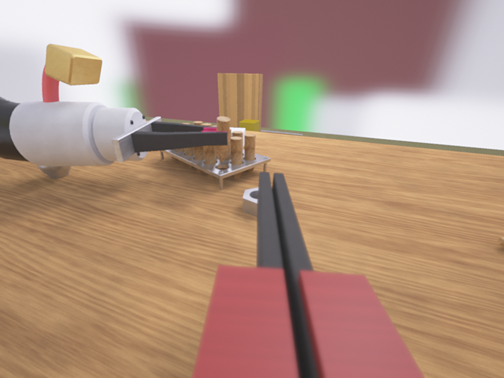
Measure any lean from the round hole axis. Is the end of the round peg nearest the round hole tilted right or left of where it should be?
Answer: left
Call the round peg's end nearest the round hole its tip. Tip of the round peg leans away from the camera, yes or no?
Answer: Yes
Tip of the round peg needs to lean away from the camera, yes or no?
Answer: No
